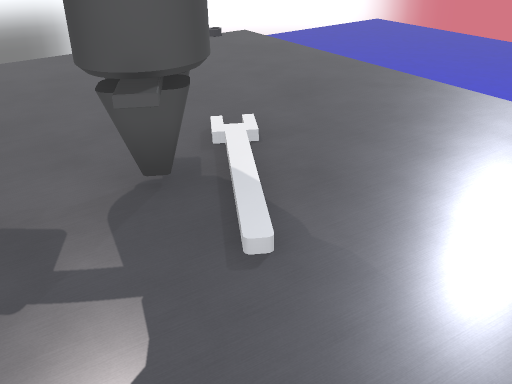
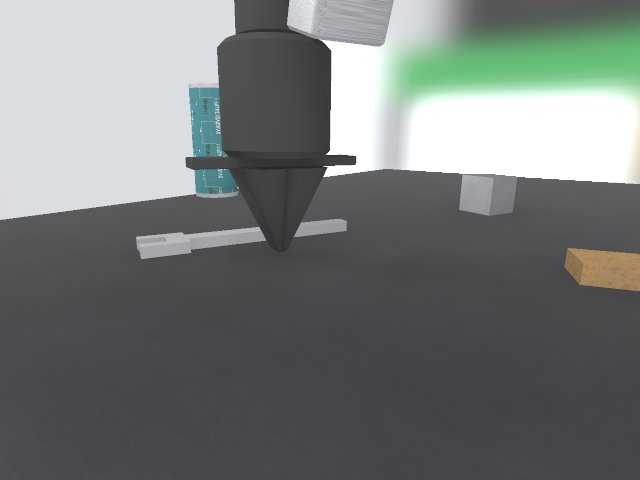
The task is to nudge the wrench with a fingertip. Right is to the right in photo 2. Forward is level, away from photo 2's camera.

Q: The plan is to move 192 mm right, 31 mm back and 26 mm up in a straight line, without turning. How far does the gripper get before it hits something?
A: All the way
